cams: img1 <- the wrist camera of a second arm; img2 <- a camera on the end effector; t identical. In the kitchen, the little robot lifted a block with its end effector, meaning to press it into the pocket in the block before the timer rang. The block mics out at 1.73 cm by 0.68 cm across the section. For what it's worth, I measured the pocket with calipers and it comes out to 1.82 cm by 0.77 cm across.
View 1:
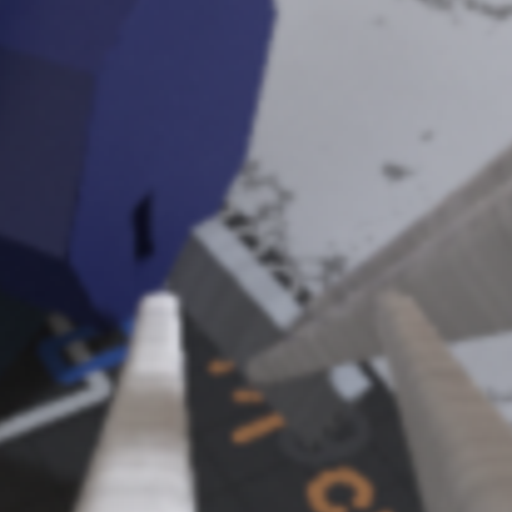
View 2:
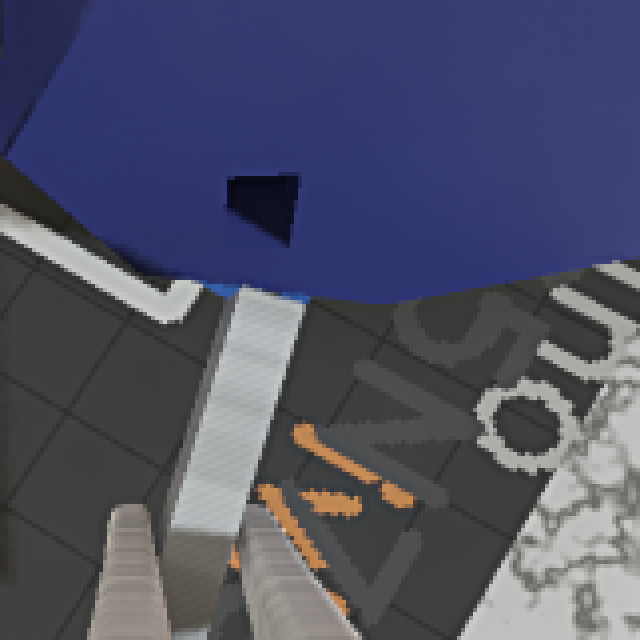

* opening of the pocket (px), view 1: (143,234)
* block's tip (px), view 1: (188,250)
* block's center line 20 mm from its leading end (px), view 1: (257,325)
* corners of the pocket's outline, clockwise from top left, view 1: (152,186), (153,256), (134,279), (132,210)
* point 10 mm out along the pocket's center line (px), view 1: (188,250)
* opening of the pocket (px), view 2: (259,214)
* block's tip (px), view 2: (264,299)
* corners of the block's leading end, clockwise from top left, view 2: (230,295), (244,285), (301,302), (281,310)
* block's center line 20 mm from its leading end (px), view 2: (211,477)
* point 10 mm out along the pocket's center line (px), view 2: (264,298)
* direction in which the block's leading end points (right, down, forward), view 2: [0.28, -0.96, -0.04]
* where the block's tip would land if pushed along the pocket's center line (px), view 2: (259,214)
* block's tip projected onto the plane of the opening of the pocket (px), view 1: (143,233)
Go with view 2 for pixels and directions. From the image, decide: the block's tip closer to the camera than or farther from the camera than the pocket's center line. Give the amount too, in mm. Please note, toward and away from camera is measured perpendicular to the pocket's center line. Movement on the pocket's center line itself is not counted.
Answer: 0.0 mm
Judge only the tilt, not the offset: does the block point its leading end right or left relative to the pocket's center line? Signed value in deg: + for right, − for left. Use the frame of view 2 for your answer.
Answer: +19
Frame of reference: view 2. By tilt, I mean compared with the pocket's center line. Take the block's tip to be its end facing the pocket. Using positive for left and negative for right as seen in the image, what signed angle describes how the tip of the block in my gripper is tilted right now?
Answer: -19°
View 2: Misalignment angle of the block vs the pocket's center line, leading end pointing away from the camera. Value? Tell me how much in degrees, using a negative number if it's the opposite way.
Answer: -17
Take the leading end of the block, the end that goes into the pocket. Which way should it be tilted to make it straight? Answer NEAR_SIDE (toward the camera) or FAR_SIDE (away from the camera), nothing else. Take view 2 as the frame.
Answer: FAR_SIDE
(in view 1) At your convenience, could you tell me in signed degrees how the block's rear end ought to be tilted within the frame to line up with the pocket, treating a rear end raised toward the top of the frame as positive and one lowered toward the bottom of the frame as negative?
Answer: +26°
